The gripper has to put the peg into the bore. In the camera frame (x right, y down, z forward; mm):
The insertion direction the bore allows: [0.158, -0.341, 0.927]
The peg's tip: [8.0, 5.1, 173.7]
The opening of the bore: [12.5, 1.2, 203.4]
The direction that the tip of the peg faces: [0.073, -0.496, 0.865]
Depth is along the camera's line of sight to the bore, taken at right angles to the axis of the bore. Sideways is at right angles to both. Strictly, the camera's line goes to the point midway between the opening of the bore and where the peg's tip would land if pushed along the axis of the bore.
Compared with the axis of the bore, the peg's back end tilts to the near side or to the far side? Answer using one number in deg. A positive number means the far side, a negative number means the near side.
8

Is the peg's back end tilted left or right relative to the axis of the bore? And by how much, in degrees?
Right, 7 degrees

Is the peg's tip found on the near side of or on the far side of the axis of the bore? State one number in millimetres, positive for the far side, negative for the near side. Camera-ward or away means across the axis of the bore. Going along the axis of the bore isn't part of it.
-6
